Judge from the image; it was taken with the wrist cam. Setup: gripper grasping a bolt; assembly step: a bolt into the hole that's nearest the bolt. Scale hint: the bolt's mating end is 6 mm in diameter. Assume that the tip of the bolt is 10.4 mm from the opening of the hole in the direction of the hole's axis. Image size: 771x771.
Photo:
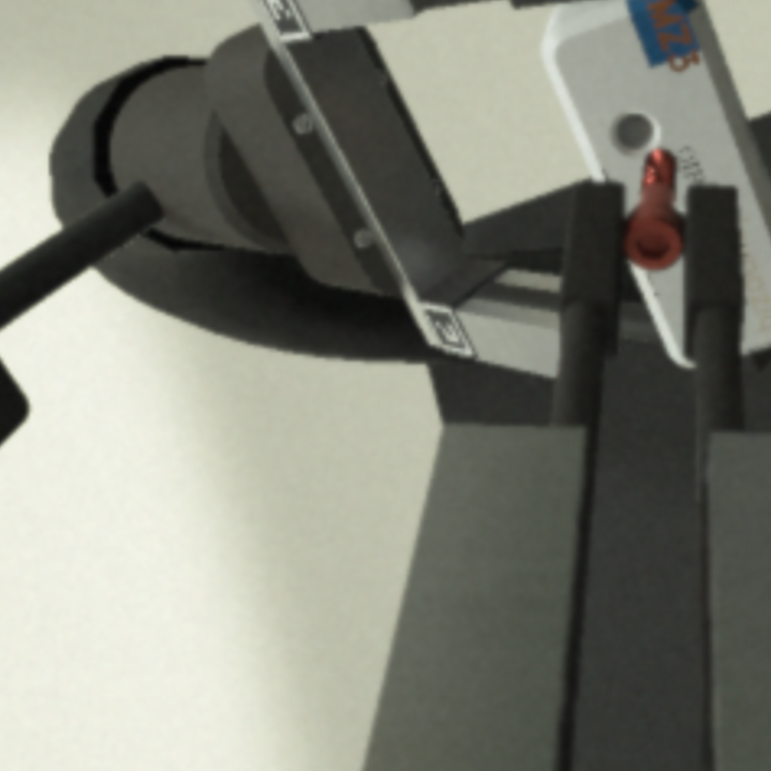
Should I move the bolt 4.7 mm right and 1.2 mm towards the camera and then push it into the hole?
Not yet. That move goes the wrong way. Shift the bolt 4.7 mm left and 1.2 mm towards the camera. Then push it straight in.
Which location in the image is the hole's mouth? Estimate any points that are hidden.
(635, 133)
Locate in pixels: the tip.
(660, 163)
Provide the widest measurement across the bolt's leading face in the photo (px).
34
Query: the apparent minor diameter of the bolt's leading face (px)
31
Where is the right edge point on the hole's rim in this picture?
(654, 134)
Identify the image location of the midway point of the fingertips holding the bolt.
(655, 213)
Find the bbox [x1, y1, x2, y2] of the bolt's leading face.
[643, 147, 677, 178]
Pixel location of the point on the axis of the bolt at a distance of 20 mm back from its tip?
(656, 214)
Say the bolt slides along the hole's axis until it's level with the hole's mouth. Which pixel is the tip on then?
(661, 141)
